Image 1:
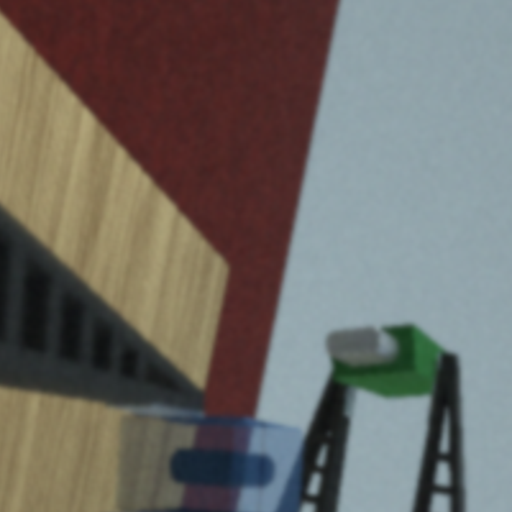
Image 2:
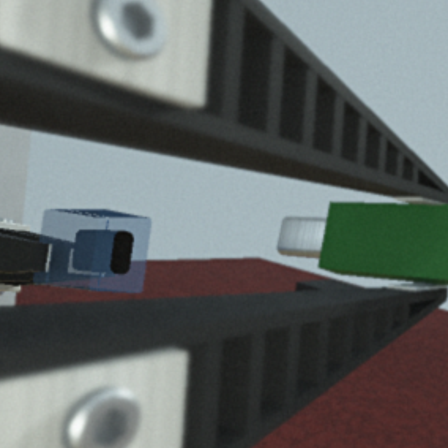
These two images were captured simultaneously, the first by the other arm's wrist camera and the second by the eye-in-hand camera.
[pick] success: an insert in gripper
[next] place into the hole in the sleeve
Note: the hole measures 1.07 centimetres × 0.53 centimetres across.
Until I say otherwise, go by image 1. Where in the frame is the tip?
[352, 341]
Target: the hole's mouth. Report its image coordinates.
[242, 469]
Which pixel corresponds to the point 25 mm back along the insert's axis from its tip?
[381, 357]
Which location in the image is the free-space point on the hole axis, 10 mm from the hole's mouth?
[264, 471]
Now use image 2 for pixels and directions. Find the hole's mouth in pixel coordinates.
[122, 252]
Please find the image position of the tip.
[285, 235]
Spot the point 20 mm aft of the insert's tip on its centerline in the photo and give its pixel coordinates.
[349, 239]
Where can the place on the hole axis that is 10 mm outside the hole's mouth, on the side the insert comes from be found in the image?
[149, 254]
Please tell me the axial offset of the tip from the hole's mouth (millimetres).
28.8
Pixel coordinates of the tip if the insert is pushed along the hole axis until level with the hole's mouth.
[206, 233]
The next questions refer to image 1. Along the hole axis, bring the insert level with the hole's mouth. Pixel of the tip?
[303, 312]
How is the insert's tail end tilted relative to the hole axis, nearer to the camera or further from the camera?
further
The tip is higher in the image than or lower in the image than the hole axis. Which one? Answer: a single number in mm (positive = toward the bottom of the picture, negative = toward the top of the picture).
-25.9
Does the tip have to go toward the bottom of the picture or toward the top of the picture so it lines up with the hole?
down
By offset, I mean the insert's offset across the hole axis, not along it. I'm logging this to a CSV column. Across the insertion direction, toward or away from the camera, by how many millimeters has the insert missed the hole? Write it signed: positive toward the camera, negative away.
1.8
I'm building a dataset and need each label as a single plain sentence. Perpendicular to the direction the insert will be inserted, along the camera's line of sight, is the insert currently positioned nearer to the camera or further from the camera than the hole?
It is positioned nearer to the camera.
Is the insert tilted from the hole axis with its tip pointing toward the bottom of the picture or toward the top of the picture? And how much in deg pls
0.9° down
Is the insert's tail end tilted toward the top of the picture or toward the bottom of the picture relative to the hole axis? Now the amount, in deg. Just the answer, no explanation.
0.9° up
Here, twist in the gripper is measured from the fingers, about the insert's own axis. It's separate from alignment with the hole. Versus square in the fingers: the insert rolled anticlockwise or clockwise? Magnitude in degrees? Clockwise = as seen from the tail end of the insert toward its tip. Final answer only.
11.6° clockwise
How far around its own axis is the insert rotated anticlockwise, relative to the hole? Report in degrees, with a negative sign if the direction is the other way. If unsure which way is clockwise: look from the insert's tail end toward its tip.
-5.8
